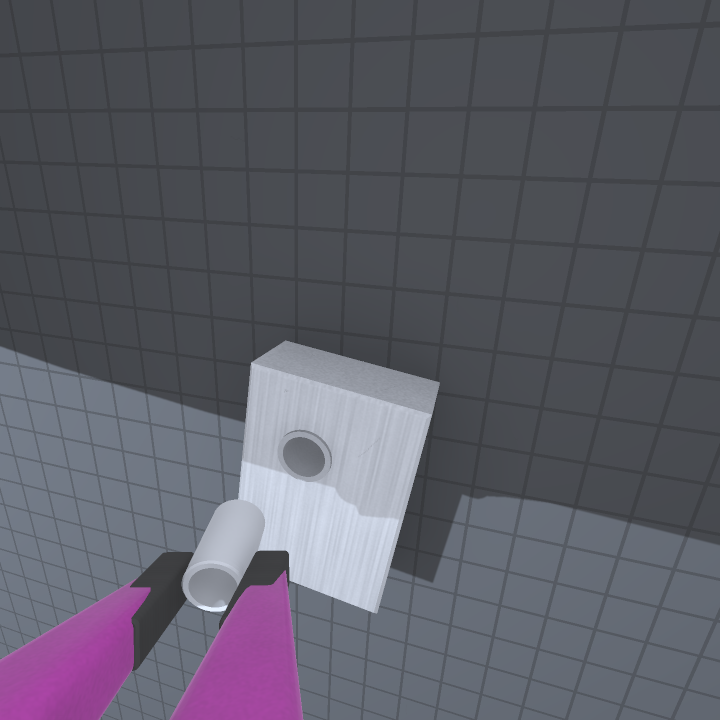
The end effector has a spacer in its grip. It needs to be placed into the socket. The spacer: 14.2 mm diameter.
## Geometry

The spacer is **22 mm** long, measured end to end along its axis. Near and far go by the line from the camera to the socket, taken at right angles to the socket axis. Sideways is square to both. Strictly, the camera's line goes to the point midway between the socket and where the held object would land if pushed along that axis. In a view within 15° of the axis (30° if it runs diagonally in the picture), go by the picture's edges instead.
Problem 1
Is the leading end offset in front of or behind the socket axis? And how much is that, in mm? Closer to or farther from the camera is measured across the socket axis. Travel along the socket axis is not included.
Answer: Behind, 5.1 mm
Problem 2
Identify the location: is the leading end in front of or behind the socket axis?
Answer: Behind
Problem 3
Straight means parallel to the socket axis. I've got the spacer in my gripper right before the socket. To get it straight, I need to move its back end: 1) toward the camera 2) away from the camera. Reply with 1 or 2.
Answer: 2
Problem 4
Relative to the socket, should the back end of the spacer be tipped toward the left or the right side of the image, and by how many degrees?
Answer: Toward the left side, 12 degrees
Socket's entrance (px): (303, 457)
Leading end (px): (239, 521)
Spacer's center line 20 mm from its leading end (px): (216, 579)
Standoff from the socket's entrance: 31.9 mm
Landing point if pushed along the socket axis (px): (287, 460)
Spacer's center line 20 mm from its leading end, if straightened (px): (193, 579)
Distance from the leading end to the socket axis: 6.3 mm
